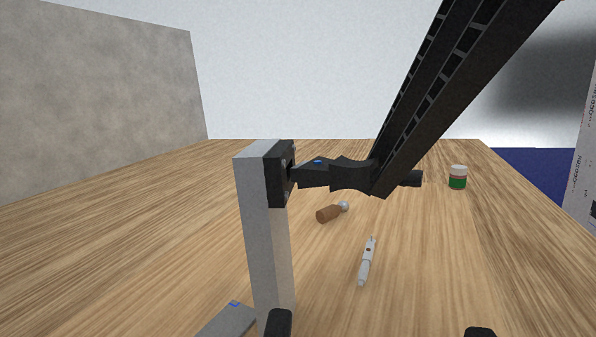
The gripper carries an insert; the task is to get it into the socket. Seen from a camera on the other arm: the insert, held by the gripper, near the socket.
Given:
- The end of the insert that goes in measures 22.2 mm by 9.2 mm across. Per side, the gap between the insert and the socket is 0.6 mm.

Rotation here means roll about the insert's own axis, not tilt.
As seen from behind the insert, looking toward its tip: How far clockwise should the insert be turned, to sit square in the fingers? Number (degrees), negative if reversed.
-18
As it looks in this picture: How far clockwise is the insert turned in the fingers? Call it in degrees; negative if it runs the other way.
18
